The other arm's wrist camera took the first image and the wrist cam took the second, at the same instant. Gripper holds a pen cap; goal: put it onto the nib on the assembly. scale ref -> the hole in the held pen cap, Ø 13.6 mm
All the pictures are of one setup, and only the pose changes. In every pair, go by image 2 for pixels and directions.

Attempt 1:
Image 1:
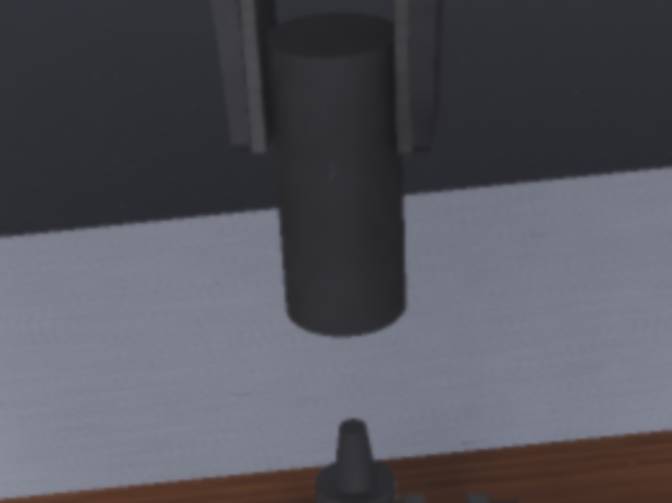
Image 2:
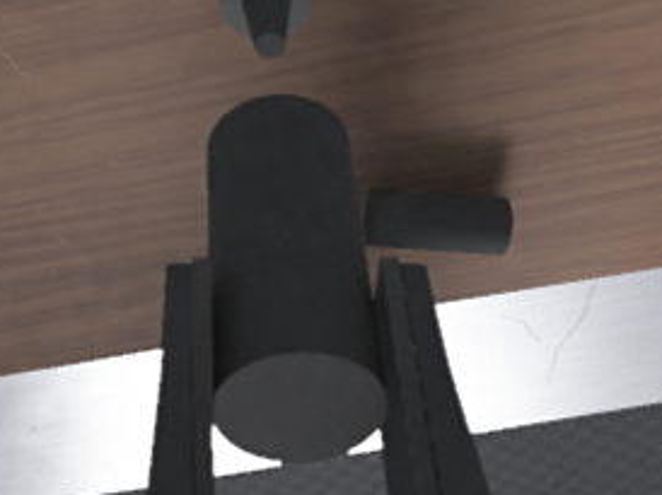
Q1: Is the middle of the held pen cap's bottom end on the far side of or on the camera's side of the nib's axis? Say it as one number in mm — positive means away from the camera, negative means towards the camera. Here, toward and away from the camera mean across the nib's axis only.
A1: 0
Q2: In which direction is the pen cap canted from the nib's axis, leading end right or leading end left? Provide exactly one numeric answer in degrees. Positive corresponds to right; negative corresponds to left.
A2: 0
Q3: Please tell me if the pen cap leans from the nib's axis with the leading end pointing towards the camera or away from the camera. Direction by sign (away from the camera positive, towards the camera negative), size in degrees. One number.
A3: 0
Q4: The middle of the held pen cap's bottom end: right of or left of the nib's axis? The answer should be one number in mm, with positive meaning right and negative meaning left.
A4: 0

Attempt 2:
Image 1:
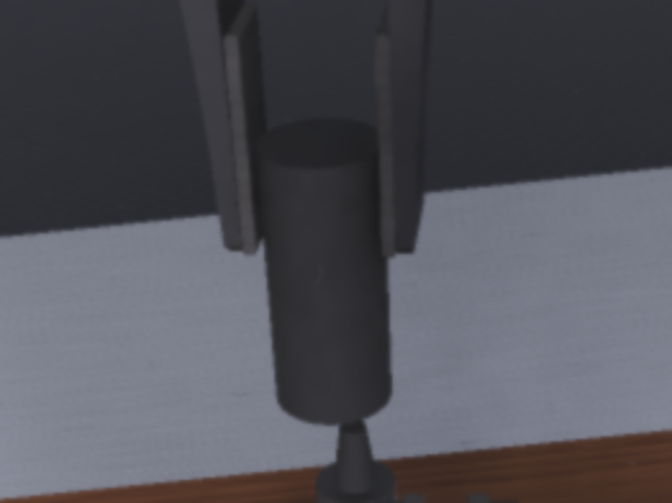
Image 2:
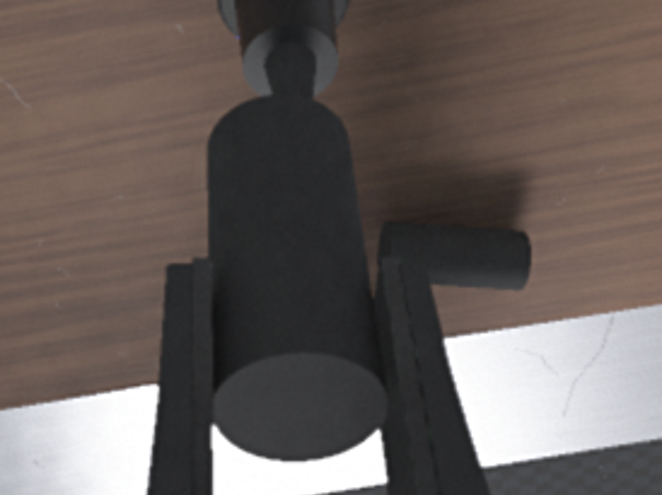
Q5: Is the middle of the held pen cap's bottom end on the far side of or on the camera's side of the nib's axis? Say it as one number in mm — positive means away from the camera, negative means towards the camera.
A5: 0
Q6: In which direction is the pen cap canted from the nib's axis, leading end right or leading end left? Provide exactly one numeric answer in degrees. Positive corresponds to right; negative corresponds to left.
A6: 0
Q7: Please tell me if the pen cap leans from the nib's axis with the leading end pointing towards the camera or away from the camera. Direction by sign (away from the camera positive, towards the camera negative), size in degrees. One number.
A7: 0
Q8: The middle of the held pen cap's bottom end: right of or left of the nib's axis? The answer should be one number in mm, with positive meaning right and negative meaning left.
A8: -2

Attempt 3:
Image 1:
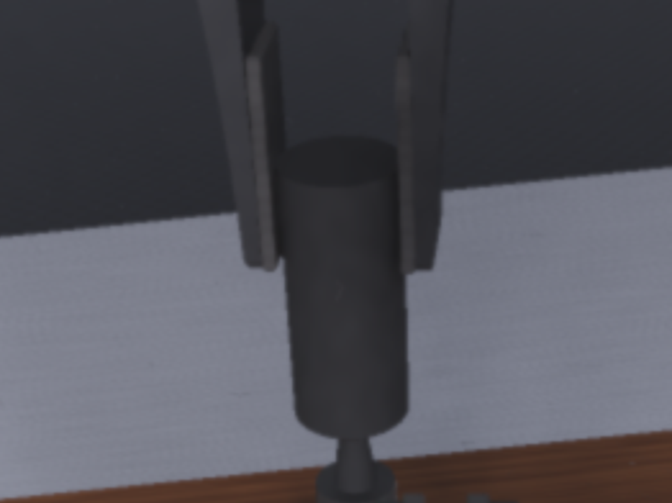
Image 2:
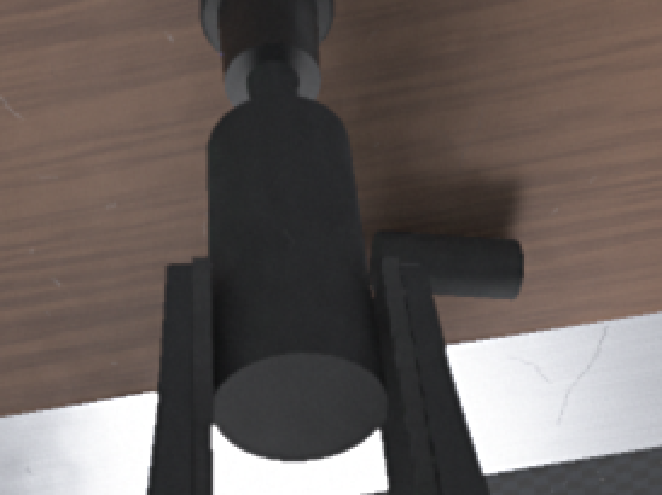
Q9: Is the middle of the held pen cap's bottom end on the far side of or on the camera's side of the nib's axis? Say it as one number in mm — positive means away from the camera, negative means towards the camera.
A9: 0
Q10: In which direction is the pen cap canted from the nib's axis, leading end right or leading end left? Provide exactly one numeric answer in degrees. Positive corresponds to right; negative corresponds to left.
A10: 0
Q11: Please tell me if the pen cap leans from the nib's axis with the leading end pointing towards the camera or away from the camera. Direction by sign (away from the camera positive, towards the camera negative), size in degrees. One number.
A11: 0
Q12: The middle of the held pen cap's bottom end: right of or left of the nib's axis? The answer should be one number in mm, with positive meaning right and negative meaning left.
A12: 0

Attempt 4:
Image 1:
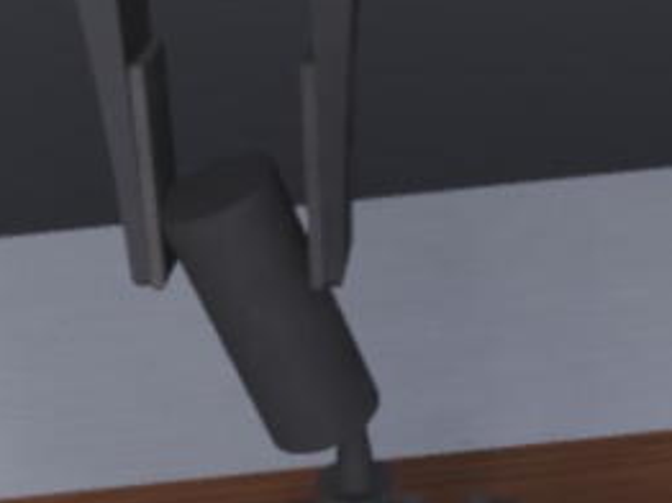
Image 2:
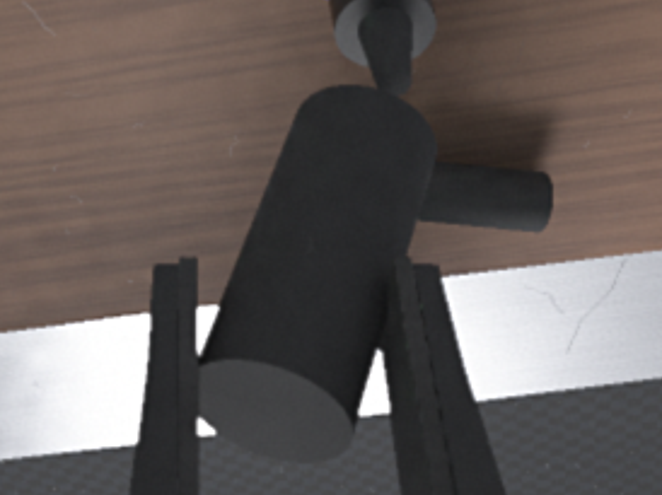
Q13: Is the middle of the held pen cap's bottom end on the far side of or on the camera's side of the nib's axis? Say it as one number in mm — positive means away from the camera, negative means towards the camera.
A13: 3
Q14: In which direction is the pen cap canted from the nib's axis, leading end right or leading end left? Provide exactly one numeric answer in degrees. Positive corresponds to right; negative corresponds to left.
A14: 19
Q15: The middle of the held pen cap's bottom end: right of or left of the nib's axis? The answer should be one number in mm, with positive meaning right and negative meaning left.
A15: -4

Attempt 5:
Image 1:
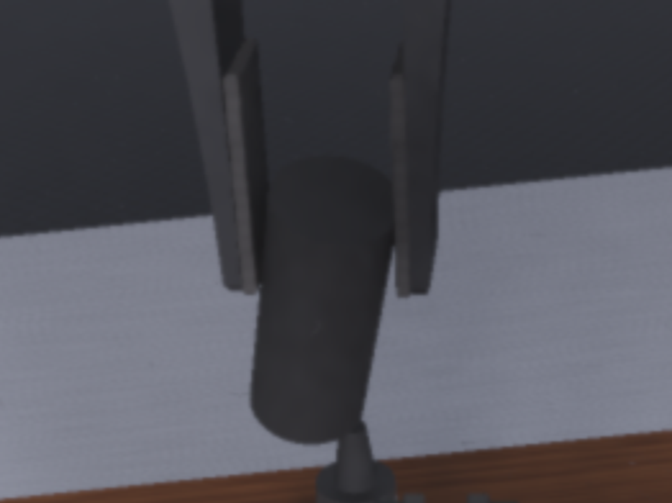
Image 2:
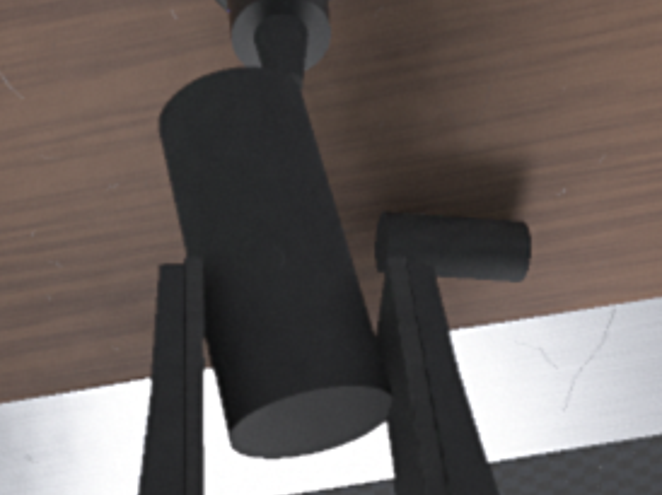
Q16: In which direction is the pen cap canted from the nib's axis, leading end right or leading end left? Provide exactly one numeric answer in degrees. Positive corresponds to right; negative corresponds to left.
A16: -9
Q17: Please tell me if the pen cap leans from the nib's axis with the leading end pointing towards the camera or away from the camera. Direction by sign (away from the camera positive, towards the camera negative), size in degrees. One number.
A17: -16
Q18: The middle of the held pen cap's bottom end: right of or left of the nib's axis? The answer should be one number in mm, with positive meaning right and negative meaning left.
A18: -6
